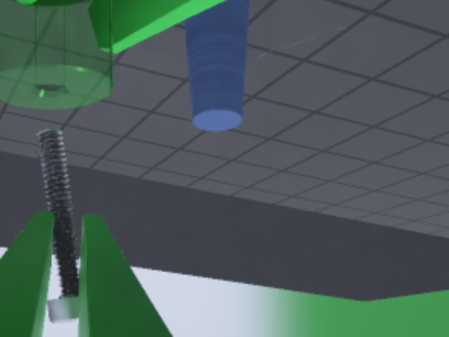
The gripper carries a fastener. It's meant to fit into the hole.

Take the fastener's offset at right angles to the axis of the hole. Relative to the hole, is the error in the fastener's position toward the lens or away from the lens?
Away from the lens

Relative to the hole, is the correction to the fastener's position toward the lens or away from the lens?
Toward the lens
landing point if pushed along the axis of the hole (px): (49, 96)
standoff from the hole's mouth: 6 mm
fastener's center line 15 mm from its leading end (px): (62, 226)

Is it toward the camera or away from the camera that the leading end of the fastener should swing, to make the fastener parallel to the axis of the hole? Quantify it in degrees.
toward, 1 deg

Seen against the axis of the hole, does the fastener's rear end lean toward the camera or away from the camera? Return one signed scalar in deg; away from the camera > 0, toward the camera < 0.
-1
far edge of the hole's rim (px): (49, 95)
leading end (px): (49, 131)

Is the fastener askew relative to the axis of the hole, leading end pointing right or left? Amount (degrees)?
left, 8 deg

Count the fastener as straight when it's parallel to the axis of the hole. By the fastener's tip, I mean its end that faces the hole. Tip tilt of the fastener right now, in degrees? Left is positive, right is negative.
+8°
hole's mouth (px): (49, 90)
